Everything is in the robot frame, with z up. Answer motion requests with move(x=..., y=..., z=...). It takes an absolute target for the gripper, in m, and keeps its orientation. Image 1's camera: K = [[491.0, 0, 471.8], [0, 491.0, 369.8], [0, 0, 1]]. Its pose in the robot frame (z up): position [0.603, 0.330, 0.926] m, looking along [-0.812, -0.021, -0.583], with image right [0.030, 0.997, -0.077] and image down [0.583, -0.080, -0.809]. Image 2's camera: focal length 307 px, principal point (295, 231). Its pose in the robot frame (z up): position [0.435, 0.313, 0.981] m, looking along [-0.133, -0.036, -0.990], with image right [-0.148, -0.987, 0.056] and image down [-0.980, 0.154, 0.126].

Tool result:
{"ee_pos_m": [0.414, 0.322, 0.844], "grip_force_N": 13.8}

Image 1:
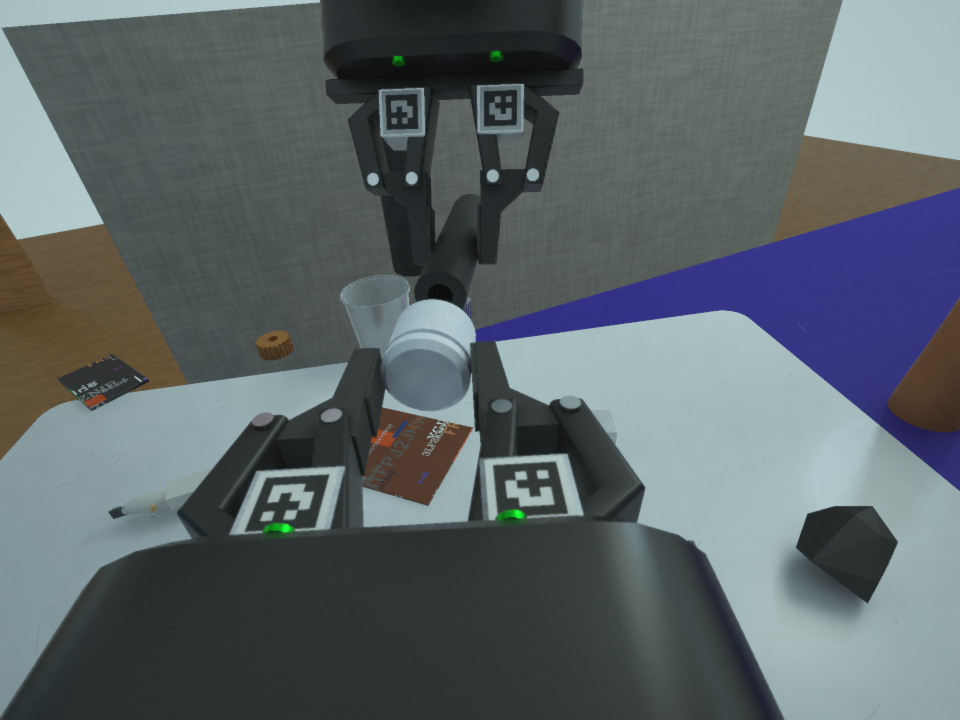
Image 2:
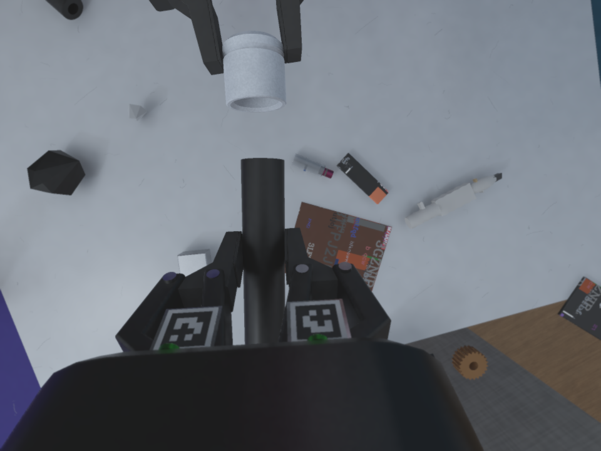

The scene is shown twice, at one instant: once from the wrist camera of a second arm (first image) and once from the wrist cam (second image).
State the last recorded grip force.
13.8 N

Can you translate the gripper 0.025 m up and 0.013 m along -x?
move(x=0.401, y=0.322, z=0.869)
